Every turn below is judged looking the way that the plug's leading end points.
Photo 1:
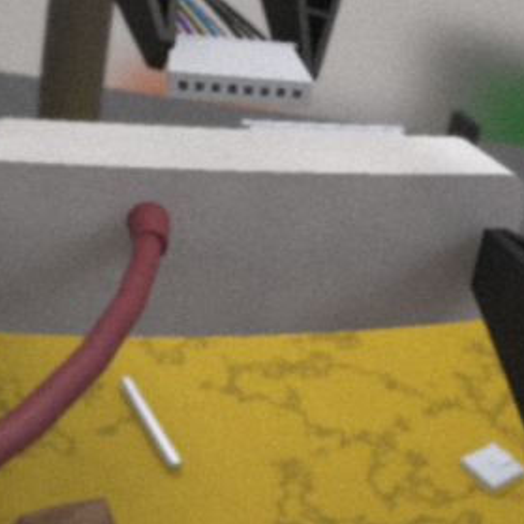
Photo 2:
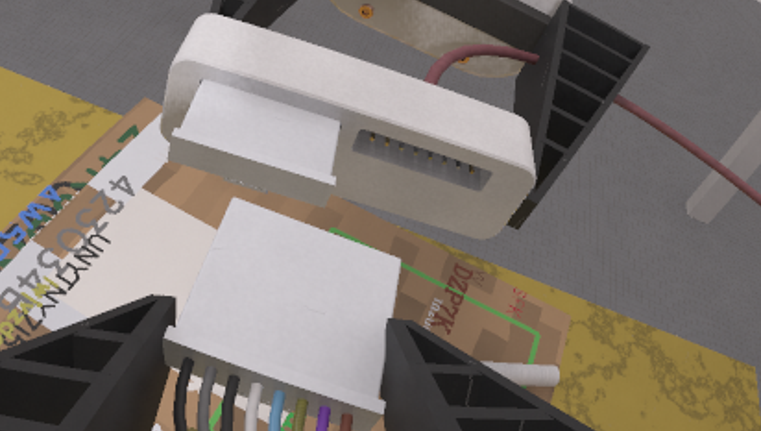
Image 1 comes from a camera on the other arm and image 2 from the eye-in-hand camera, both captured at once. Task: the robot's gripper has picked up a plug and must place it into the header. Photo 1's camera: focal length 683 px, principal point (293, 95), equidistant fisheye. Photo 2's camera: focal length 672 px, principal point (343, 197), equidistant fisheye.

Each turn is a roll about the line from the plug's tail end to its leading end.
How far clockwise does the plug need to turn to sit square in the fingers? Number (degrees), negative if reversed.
-11

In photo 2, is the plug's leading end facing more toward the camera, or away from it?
away
